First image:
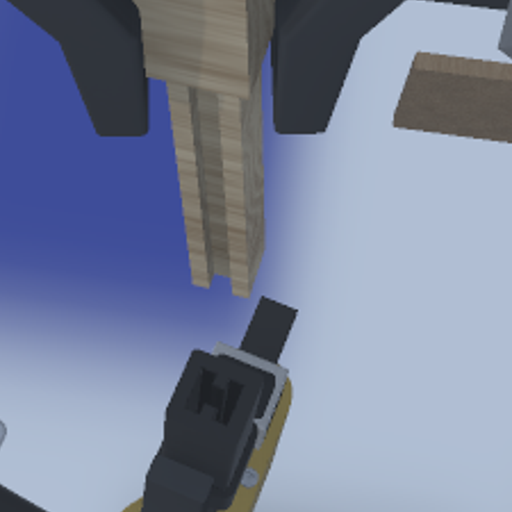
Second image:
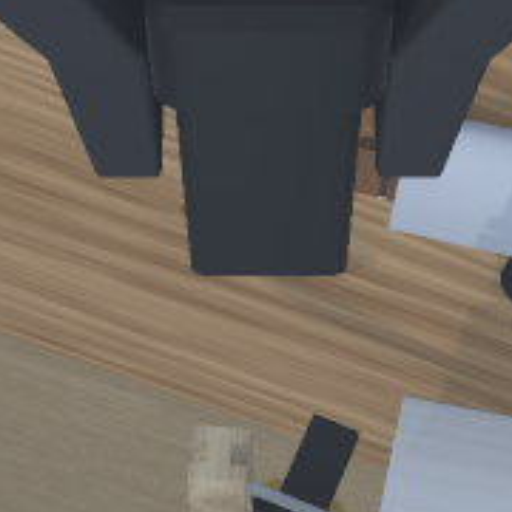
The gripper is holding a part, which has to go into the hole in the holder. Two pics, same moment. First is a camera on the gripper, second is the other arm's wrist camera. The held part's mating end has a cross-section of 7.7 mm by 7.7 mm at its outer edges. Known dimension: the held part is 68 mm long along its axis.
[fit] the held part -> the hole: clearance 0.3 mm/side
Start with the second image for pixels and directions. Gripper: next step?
Swing the part's back end 6° away from the camera, pivoting on its tip. Twist it 5° clockwise, as seen from its back end. Shift the part 6.5 mm right and 1.0 mm towards the camera. Then guide it straight in.
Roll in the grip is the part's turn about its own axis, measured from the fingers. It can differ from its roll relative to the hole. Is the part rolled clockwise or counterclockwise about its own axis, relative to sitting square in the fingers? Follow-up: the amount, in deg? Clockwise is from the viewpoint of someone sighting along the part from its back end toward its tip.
clockwise, 18°
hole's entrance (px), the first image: [214, 396]
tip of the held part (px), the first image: [229, 266]
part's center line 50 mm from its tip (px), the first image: [211, 34]
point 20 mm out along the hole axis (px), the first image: [221, 356]
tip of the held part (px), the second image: [219, 453]
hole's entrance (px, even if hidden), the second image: [268, 206]
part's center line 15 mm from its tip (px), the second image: [222, 499]
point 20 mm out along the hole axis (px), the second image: [268, 297]
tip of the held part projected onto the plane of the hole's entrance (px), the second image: [199, 199]
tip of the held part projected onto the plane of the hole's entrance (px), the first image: [204, 429]
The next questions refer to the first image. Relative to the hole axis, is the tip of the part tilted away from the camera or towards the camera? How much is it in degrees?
towards, 1°
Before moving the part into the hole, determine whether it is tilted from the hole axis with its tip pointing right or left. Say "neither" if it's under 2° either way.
right
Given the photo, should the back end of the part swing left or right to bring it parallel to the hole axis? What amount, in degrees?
right, 6°
